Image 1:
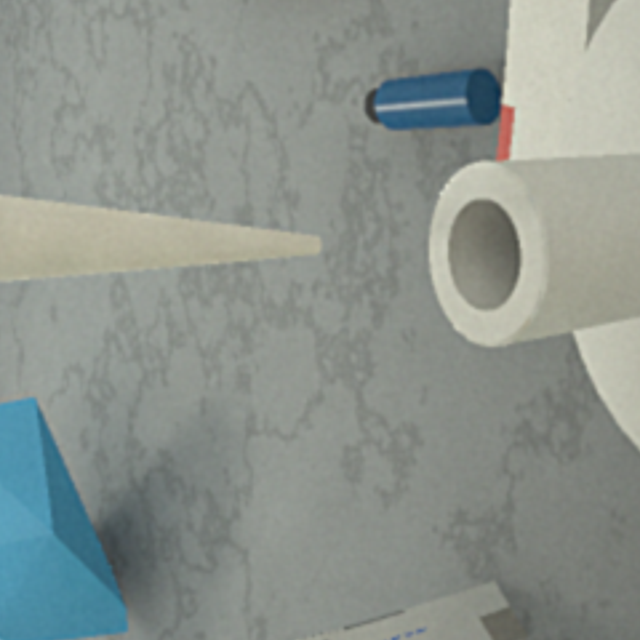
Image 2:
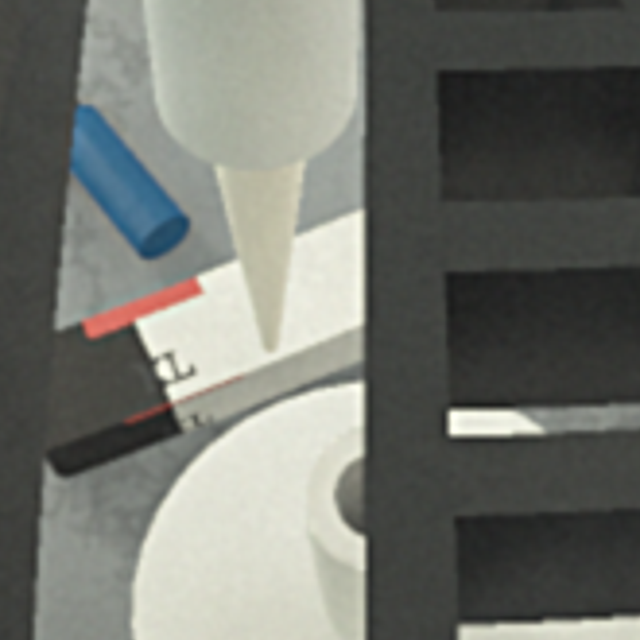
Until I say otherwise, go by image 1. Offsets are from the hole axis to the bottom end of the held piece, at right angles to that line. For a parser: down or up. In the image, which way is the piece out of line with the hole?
up
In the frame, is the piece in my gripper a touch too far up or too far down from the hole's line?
up
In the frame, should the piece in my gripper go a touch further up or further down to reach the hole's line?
down
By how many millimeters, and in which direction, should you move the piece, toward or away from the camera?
17 mm toward the camera
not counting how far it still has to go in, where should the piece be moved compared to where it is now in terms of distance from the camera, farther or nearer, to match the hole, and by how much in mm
nearer, 17 mm
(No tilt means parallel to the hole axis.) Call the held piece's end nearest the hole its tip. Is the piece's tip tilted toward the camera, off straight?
Yes.
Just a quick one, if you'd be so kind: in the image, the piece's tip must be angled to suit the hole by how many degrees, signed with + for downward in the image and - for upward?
-5°
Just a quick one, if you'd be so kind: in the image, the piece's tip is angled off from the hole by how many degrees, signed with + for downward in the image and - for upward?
+5°
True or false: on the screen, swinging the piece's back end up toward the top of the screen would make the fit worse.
True
